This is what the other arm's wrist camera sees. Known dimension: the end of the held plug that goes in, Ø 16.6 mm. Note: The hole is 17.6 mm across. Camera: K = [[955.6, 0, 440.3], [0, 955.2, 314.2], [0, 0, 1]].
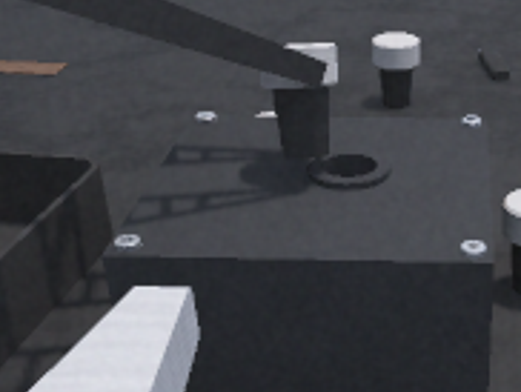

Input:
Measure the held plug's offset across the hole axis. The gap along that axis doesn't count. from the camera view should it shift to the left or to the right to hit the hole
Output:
to the right
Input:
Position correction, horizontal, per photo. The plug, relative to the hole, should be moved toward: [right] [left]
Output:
Right
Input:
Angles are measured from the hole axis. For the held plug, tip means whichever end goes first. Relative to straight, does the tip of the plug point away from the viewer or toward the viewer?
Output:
toward
